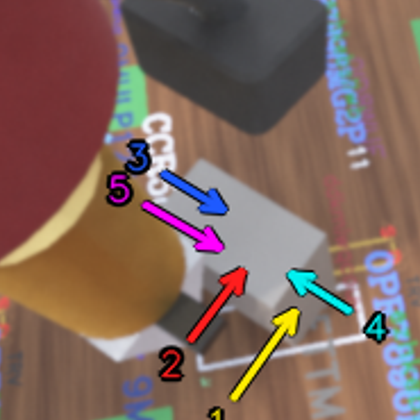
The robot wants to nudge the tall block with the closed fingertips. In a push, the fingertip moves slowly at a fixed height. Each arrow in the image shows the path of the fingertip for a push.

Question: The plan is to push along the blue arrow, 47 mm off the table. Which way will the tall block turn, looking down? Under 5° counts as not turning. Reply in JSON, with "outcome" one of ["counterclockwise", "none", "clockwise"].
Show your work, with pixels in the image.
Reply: The push goes from (164, 174) to (222, 209).
In the image, it goes mostly right.
The center of mass is at (251, 260). Projected to the push's height, it's at (244, 247).
The push's line passes above the center of mass.
Pushing right, above the center of mass, turns it clockwise.
Answer: {"outcome": "clockwise"}
